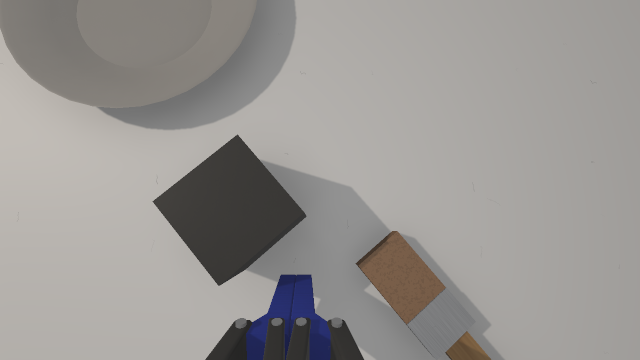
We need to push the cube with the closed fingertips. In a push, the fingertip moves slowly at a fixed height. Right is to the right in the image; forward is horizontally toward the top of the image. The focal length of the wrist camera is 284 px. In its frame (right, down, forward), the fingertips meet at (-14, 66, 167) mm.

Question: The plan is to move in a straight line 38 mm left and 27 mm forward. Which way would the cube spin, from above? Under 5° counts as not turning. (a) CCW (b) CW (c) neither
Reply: b
